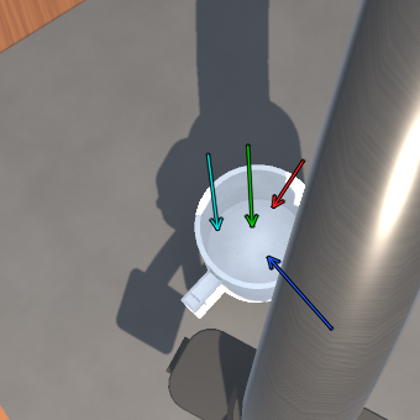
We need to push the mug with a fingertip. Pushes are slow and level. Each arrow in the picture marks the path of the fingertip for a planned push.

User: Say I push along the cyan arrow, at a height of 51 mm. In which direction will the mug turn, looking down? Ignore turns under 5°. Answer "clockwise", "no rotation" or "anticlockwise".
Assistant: anticlockwise
